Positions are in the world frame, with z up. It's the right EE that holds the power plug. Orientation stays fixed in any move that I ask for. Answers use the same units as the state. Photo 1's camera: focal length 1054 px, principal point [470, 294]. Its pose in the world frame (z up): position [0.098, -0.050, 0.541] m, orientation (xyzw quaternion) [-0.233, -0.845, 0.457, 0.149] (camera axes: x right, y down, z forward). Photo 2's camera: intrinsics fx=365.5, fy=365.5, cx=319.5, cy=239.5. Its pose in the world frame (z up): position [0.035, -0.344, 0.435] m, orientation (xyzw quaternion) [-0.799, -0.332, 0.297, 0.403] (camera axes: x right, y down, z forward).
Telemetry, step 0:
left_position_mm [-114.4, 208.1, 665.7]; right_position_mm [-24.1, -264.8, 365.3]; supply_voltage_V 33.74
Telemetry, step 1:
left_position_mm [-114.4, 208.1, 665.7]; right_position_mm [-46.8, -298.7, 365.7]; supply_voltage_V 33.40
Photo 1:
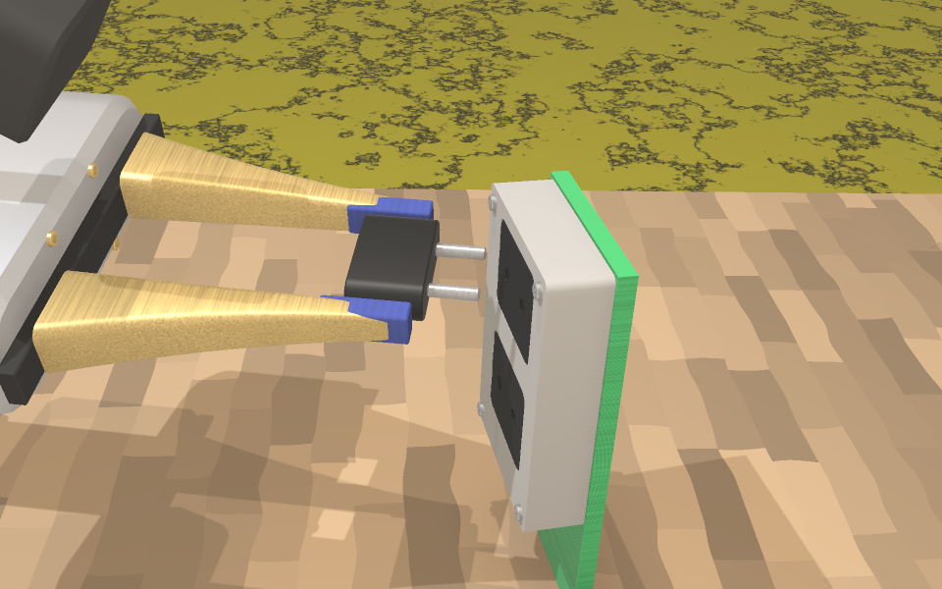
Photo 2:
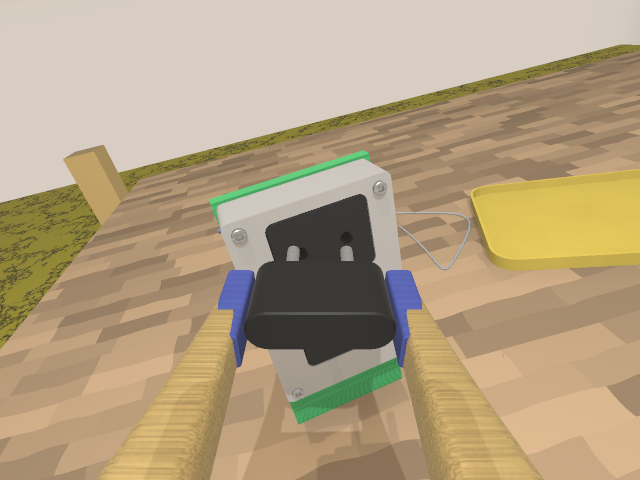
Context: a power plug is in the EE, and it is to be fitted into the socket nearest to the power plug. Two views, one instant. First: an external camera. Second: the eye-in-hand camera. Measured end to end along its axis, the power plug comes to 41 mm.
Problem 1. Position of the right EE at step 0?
[-24.1, -264.8, 365.3]
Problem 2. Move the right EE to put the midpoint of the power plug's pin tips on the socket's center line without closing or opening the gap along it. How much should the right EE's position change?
[1.4, 3.9, -4.8]
